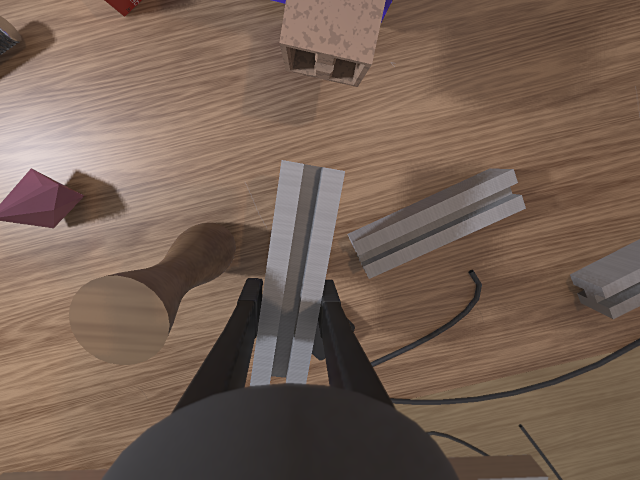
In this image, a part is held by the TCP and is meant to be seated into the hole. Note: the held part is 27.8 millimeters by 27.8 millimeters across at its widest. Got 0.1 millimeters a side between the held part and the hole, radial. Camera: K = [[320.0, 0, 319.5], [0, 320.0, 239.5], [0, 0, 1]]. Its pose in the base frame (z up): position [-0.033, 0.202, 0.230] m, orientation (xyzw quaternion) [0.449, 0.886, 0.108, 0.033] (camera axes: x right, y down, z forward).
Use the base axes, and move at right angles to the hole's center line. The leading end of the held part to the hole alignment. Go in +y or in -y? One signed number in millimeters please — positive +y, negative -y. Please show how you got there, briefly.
Move right ≈ -2.7 mm, along [-0.43, 0.90, 0.00]
Move away from the camera ≈ -9.0 mm, along [0.00, 0.00, -1.00]
y: -2.7 × 0.9 + -9.0 × 0.0 = -2.4 mm
=> -2.4
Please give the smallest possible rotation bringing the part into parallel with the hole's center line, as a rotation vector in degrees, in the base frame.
[0, 0, -2]
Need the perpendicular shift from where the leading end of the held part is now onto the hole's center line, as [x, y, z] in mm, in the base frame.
[1.2, -2.5, 9.0]
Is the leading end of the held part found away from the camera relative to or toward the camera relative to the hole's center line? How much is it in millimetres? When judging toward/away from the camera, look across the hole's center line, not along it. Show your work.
Tip at [311, 165], hole at [323, 68]
Gap along the axis ≈ 39.8 mm
Pushed straight in, it lands at [328, 75]
Its miss has a component of 6.2 px away from the camera
Scale that way ≈ 0.69 px/mm
Offset = 6.2 / 0.69 = 9.0 mm
=> 9.0 mm away
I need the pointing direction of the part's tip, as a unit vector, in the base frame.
[-0.89, -0.45, 0.00]
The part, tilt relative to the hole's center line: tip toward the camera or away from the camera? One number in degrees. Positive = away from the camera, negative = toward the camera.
0
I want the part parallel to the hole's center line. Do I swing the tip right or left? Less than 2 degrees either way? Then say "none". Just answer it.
none
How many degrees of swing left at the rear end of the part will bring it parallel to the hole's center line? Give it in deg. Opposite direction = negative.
2
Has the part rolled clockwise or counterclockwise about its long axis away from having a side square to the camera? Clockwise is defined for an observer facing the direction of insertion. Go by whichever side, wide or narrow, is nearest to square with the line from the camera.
clockwise
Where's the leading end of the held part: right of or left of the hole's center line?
right
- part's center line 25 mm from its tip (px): [303, 217]
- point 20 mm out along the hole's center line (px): [314, 117]
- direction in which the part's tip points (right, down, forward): [0.17, -0.96, -0.22]
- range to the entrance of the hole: 15.2 cm
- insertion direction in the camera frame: [0.19, -0.96, -0.21]
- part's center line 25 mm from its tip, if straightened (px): [302, 217]
